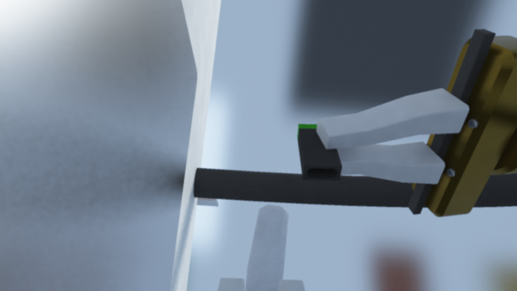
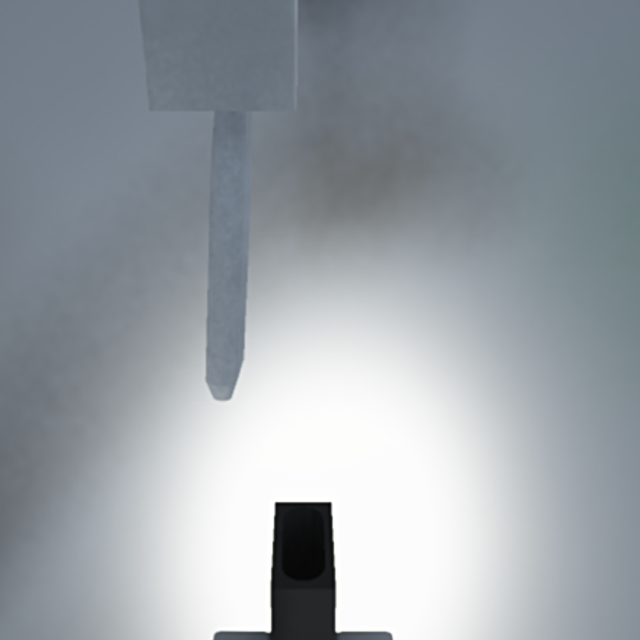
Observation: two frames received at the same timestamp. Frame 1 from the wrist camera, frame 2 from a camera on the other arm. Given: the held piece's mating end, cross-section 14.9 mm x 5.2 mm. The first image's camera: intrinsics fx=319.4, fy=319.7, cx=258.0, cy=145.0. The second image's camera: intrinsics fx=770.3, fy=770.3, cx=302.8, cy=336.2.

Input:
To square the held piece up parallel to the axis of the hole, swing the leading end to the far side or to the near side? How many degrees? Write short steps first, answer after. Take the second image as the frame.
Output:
Leading end at [224, 390]
30 mm back along its center line: [230, 215]
If it were straight, that would be at [215, 220]
The difference has a component of 6.3 px to the far side
At about 1.96 px/mm, that's 6.3 / 1.96 = 3.2 mm
Its tail end leans asin(3.2 / 30) = 6° that way, so its leading end points to the near side
So: far side, 6°
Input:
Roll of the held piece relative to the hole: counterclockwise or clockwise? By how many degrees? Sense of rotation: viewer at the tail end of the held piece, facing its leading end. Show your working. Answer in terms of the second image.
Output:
Across its leading end, its midline runs from [215, 389] to [233, 391]
Matched to the hole, that would run from [215, 389] to [233, 390]
So it's rolled about 2° clockwise
So: clockwise, 2°
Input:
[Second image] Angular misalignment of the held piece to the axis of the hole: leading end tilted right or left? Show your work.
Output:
Leading end at [224, 390]
30 mm back along its center line: [230, 215]
If it were straight, that would be at [215, 220]
The difference has a component of 14.1 px right
At about 6.49 px/mm, that's 14.1 / 6.49 = 2.2 mm
Its tail end leans asin(2.2 / 30) = 4° that way, so its leading end points left
So: left
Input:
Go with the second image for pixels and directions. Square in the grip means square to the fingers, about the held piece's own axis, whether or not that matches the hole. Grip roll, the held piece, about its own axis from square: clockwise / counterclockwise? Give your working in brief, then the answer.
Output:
Across its leading end, its midline runs from [215, 389] to [233, 391]
Square in the fingers, that would run from [215, 389] to [234, 390]
So it's rolled about 2° clockwise
So: clockwise
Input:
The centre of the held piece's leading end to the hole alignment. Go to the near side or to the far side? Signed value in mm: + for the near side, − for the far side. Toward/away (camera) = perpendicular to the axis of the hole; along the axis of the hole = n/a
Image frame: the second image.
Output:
+25.0
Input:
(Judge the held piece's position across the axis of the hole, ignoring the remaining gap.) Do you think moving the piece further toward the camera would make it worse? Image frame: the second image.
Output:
No
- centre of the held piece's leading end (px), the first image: [274, 207]
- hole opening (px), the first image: [322, 173]
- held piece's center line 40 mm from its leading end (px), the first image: [264, 274]
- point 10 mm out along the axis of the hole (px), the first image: [324, 186]
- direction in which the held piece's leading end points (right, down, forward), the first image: [0.14, -0.51, 0.85]
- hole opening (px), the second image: [303, 541]
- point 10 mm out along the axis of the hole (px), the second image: [303, 487]
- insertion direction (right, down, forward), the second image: [0.00, 0.90, 0.44]
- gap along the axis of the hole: 11.9 mm
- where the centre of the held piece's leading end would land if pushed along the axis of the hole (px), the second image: [227, 448]
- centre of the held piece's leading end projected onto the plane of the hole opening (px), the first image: [274, 191]
